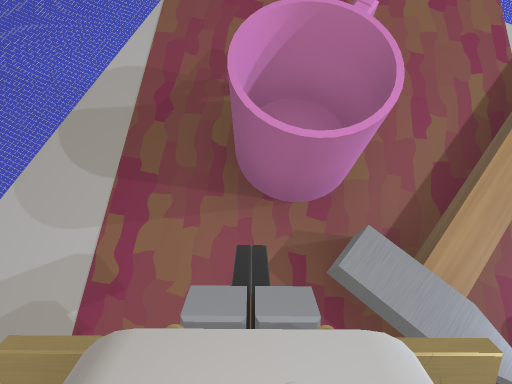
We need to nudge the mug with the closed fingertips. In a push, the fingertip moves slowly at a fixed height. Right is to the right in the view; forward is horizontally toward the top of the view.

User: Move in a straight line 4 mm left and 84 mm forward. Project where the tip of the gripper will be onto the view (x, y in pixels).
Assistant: (244, 98)

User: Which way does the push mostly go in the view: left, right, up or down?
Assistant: up

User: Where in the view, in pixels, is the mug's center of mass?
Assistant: (305, 111)

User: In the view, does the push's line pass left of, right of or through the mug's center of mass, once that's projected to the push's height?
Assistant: Left of it

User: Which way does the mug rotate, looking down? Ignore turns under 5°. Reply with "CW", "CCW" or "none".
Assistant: CW

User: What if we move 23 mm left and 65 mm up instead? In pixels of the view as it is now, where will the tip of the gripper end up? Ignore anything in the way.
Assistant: (147, 230)

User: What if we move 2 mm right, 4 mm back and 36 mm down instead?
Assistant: (255, 285)
